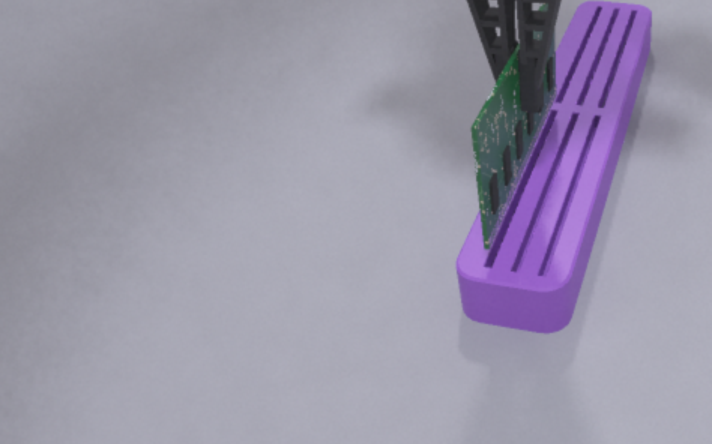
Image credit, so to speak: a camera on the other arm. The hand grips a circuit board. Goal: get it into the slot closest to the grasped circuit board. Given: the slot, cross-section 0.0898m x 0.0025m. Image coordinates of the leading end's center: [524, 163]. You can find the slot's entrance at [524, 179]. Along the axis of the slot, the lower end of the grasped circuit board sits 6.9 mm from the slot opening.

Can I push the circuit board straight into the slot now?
Yes. It's lined up and straight, so slide it straight in.

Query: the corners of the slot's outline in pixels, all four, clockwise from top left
[550, 111], [557, 112], [492, 264], [484, 263]

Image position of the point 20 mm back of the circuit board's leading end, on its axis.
[521, 115]

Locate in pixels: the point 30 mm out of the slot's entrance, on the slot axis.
[520, 107]

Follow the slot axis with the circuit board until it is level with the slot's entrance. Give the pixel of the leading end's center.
[525, 179]

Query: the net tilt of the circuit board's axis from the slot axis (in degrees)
0°
